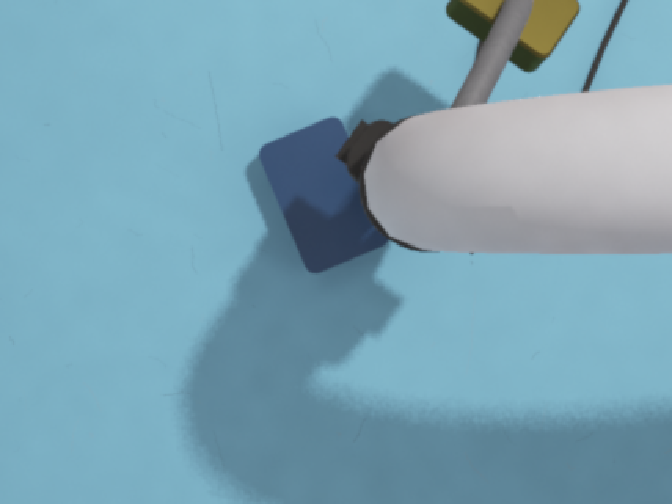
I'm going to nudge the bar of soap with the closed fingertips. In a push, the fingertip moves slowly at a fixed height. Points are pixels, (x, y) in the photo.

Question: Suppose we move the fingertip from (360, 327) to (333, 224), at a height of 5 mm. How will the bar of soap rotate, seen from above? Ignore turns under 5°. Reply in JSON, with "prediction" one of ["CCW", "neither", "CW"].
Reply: {"prediction": "neither"}
